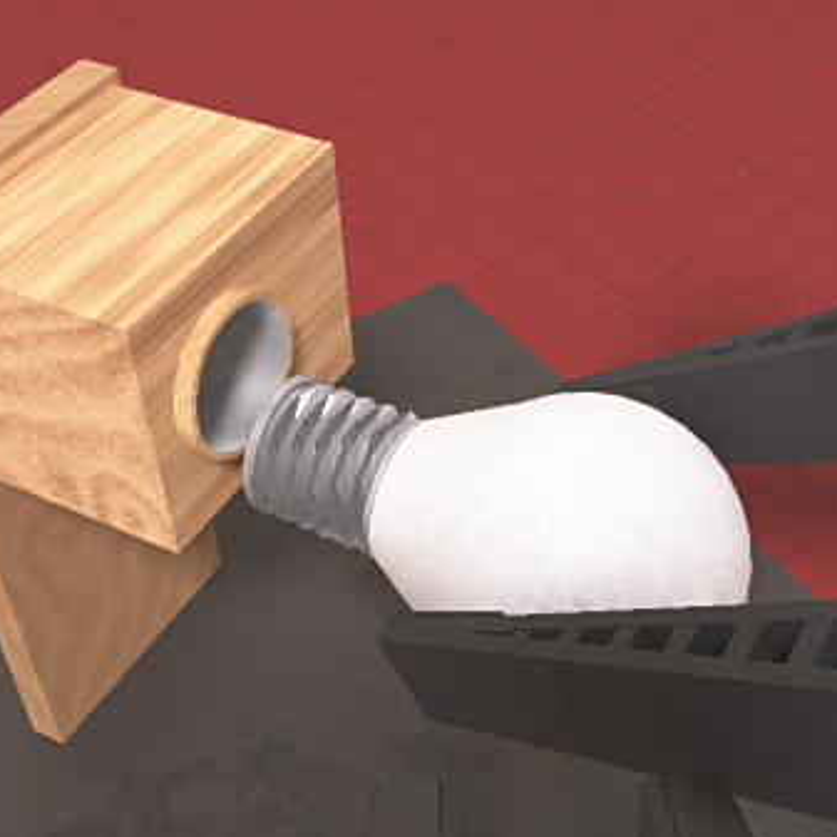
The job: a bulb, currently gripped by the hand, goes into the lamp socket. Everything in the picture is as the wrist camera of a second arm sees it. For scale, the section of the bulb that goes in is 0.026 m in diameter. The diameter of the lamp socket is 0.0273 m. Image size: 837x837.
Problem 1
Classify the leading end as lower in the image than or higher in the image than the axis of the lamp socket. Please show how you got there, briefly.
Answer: Leading end at x=281, y=441, lamp socket at x=244, y=377
Gap along the axis ≈ 6.4 mm
Pushed straight in, it lands at x=251, y=430
Its miss has a component of 47.7 px toward the bottom of the picture
Scale that way ≈ 5.72 px/mm
Offset = 47.7 / 5.72 = 8.3 mm
Final answer: lower
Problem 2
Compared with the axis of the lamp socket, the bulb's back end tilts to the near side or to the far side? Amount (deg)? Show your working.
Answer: If it were straight, the bulb would be seen about 62° from end-on
It's seen about 63° from end-on
Its back end leans 63 - 62 = 1° to the far side, so its leading end points to the near side
Final answer: far side, 1 degree
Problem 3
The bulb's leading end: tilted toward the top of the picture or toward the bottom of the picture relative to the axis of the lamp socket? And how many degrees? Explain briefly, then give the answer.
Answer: Leading end at x=281, y=441
50 mm back along its center line: x=535, y=542
If it were straight, that would be at x=536, y=534
The difference has a component of 8.3 px toward the bottom of the picture
At about 6.1 px/mm, that's 8.3 / 6.1 = 1.4 mm
Its back end leans asin(1.4 / 50) = 2° that way, so its leading end points toward the top of the picture
Final answer: up, 2 degrees
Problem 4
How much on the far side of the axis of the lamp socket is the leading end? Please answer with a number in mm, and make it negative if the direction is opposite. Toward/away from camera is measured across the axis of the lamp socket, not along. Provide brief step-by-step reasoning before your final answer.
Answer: Leading end at x=281, y=441, lamp socket at x=244, y=377
Gap along the axis ≈ 6.4 mm
Pushed straight in, it lands at x=251, y=430
Its miss has a component of 24.0 px to the far side
Scale that way ≈ 2.87 px/mm
Offset = 24.0 / 2.87 = 8.4 mm
Final answer: +8.4
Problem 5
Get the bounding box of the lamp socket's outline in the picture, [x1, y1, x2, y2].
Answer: [196, 299, 288, 452]
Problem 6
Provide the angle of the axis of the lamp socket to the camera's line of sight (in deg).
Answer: 60 degrees
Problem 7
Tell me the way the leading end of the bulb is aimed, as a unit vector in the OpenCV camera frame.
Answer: [-0.87, -0.35, 0.34]
